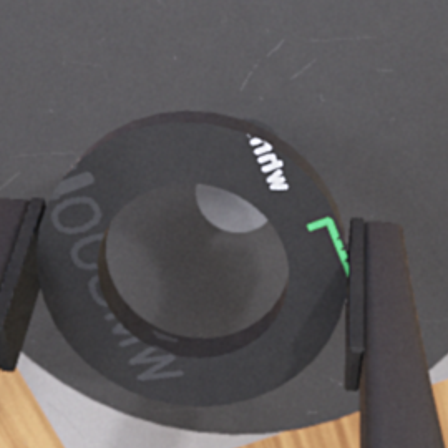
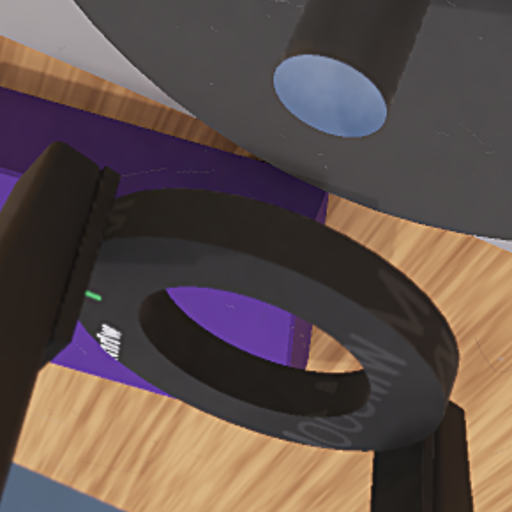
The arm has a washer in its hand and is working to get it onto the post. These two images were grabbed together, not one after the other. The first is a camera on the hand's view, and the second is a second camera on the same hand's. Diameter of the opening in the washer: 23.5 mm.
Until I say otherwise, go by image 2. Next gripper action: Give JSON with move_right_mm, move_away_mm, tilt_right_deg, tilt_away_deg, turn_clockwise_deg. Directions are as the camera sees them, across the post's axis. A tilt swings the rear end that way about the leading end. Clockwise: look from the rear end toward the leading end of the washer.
{"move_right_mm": -2.7, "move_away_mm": -1.2, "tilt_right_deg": 0, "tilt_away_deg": 0, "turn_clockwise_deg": 0}
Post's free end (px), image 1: (237, 194)
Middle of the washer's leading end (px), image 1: (198, 257)
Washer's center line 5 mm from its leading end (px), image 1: (193, 273)
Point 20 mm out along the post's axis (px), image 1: (225, 243)
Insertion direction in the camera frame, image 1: [-0.01, -0.44, 0.90]
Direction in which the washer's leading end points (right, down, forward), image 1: [-0.02, -0.44, 0.90]
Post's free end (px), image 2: (329, 97)
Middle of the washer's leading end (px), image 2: (273, 309)
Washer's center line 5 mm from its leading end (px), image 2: (256, 353)
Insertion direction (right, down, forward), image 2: [0.28, -0.87, 0.41]
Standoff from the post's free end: 25 mm
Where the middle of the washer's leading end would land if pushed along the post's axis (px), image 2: (351, 114)
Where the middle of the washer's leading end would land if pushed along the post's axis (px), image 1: (217, 192)
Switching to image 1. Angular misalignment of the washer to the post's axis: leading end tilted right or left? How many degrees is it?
0°
